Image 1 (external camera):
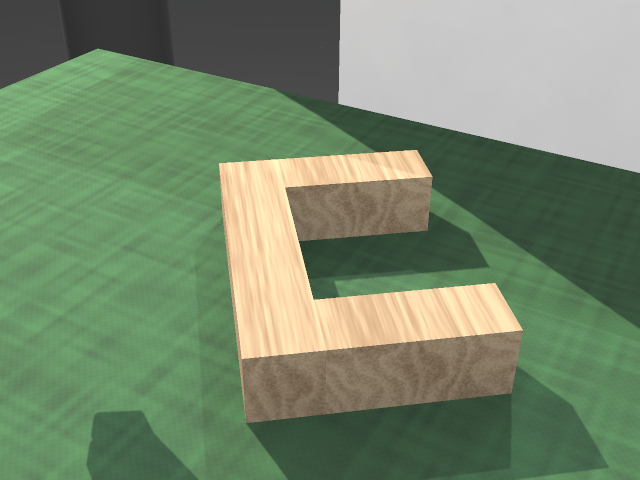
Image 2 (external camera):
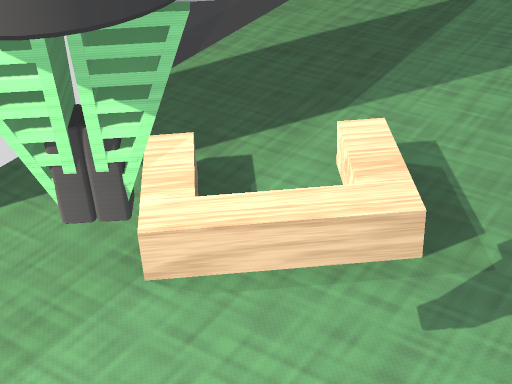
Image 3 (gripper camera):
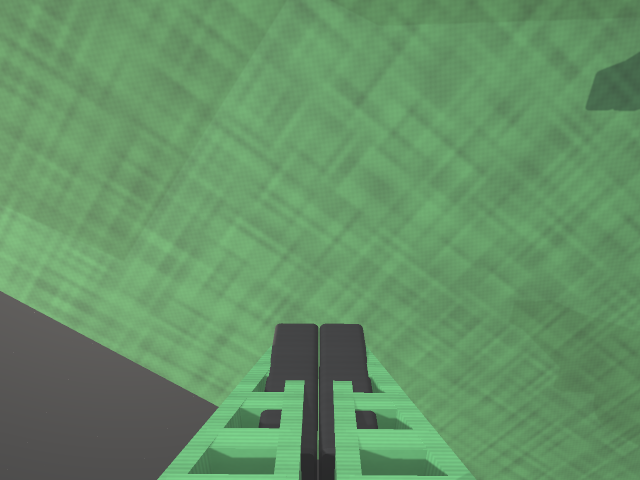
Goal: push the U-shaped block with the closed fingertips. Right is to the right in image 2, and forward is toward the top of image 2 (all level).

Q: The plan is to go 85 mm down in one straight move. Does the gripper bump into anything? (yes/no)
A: no
